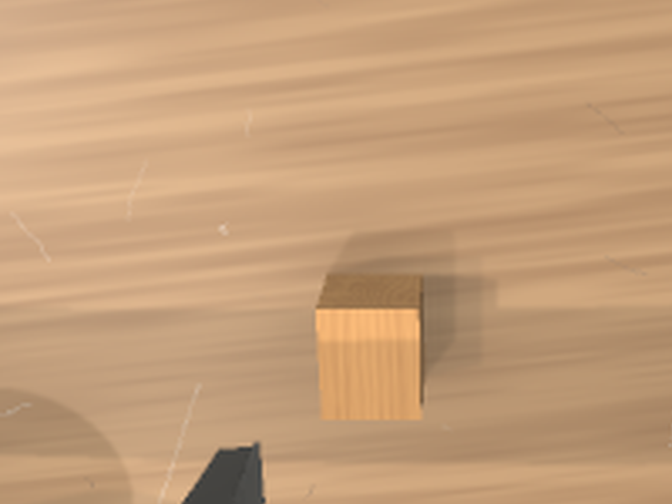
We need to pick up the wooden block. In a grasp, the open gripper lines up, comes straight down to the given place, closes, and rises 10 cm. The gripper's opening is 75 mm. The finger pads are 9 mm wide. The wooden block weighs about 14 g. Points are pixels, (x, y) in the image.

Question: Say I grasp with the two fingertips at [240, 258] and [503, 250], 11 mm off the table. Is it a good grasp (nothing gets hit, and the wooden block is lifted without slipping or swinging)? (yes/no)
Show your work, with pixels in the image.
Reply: Way in: clear.
Between the pads: nothing. They close 6 mm to the side of it.
Answer: no
